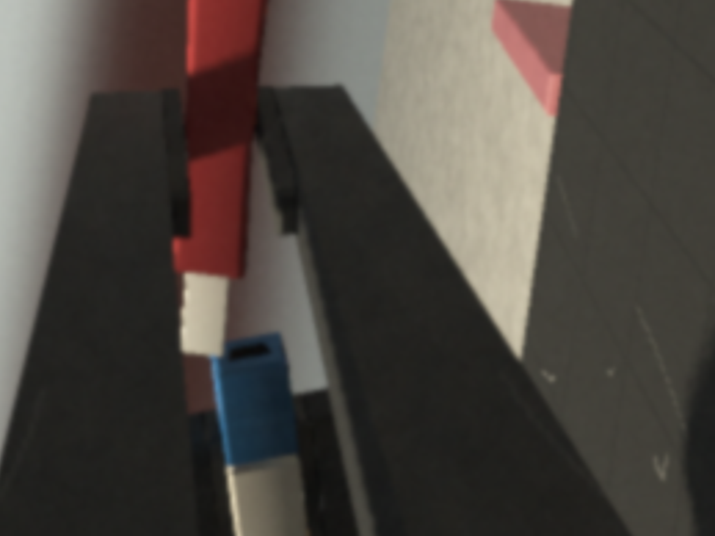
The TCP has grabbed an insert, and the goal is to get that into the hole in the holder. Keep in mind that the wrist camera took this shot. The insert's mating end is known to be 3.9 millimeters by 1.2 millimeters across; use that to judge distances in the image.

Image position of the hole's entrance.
(248,351)
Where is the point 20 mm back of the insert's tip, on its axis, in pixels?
(217,160)
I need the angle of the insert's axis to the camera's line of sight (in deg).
51 deg
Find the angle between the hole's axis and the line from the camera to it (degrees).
46 deg
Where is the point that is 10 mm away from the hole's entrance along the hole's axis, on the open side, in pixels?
(238,268)
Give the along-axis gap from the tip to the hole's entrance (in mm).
4 mm
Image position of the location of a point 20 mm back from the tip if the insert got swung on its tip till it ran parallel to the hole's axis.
(178,173)
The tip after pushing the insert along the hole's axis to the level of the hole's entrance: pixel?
(206,380)
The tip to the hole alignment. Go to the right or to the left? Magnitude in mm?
right, 4 mm
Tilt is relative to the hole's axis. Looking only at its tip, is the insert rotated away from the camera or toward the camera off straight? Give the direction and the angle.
Toward the camera, 5°
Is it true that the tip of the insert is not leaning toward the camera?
No
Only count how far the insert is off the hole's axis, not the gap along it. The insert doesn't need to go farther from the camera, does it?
Yes, it does.
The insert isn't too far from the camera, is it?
No, it isn't.
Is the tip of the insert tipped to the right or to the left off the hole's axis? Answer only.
left
